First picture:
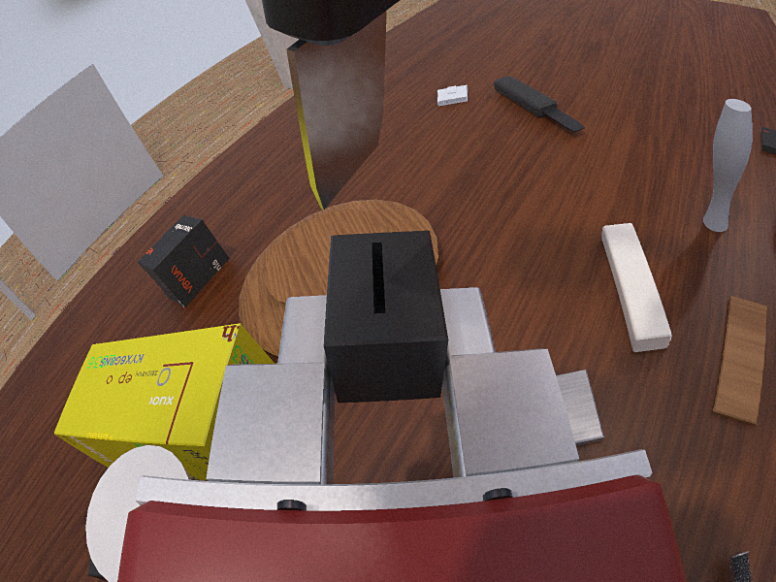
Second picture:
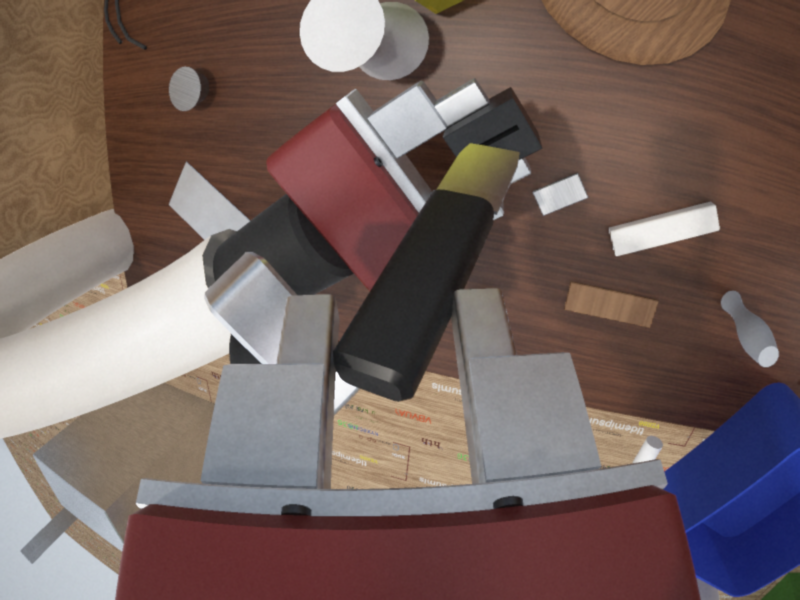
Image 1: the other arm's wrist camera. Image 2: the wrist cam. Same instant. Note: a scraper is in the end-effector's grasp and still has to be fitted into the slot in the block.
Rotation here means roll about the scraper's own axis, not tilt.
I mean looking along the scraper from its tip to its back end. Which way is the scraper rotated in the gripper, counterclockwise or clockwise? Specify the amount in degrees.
clockwise, 6 degrees
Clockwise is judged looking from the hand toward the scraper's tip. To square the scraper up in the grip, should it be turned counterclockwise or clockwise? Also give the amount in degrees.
clockwise, 6 degrees
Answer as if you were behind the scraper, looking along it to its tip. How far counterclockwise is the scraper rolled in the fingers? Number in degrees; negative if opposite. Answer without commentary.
6
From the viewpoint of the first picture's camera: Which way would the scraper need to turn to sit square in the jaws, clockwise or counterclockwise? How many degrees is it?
clockwise, 6 degrees
